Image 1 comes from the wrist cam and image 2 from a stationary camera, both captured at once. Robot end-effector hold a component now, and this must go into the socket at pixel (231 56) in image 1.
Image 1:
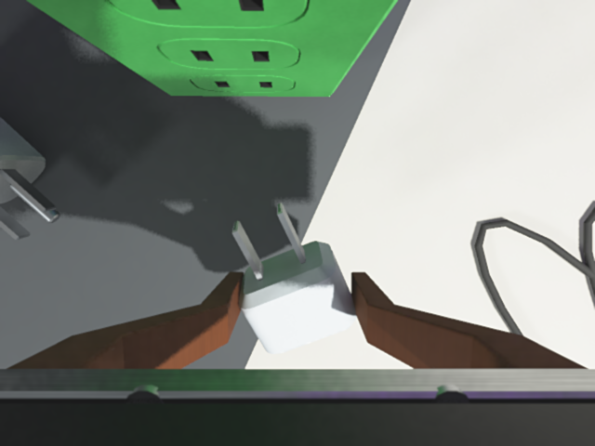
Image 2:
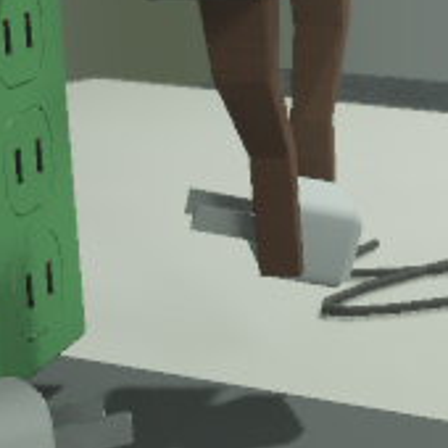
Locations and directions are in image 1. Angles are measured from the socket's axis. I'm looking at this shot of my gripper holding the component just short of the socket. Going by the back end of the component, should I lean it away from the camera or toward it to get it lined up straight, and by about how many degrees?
Toward the camera, 15.2°

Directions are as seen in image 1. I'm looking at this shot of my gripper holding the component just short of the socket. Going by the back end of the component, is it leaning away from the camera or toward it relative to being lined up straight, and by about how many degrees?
Away from the camera, 15.2°

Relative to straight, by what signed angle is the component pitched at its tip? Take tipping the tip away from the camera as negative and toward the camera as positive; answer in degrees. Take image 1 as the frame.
+15.2°

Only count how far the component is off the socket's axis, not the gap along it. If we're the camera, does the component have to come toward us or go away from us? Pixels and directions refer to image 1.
toward us

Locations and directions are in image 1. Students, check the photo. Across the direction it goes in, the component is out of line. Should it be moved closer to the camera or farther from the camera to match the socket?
Closer

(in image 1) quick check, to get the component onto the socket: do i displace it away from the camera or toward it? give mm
toward the camera, 12.0 mm

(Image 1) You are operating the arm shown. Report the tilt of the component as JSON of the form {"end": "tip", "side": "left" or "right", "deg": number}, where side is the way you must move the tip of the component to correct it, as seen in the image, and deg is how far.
{"end": "tip", "side": "right", "deg": 24.7}

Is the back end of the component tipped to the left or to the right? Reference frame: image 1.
right

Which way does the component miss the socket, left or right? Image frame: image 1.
right

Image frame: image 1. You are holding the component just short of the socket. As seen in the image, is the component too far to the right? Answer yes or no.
Yes
